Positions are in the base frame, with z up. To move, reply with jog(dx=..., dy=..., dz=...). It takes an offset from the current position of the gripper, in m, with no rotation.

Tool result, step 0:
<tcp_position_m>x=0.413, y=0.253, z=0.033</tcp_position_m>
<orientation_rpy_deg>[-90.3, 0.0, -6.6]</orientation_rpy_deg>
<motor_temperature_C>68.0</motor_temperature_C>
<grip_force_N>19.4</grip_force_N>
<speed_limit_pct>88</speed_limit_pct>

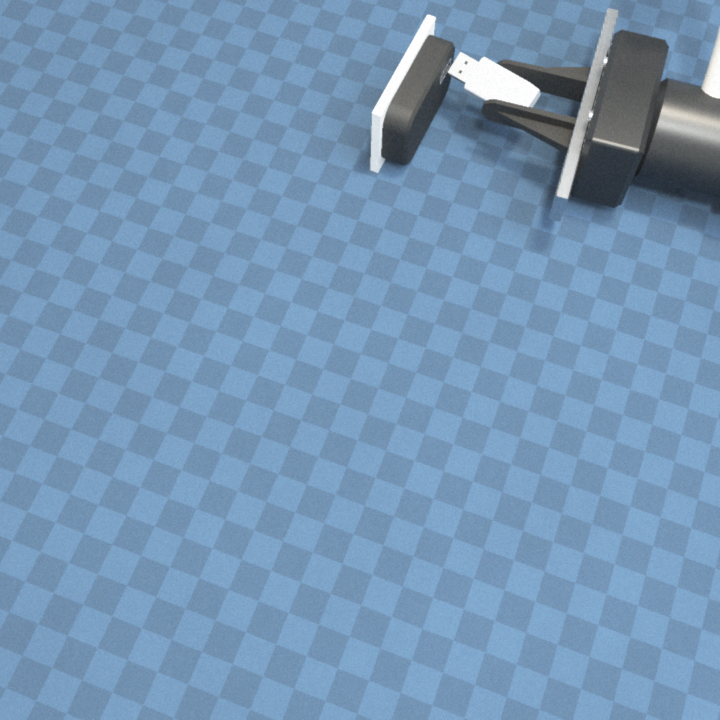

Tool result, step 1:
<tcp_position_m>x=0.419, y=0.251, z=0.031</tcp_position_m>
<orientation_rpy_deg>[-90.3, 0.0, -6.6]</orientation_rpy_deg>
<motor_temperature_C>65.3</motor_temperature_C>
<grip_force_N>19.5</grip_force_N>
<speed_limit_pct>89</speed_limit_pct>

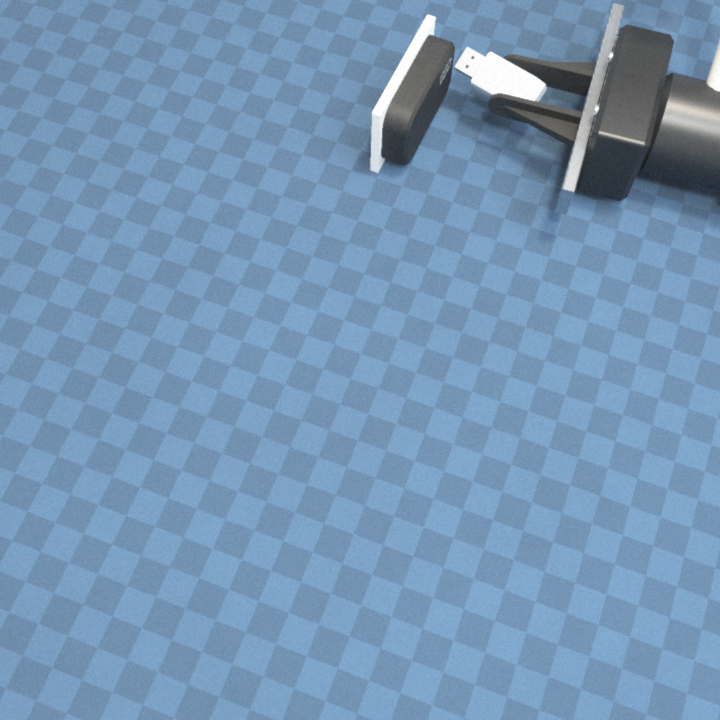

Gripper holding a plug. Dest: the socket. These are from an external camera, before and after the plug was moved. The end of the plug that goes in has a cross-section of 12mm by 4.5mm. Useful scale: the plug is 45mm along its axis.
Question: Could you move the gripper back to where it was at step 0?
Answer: jog(dx=-0.006, dy=0.002, dz=0.002)
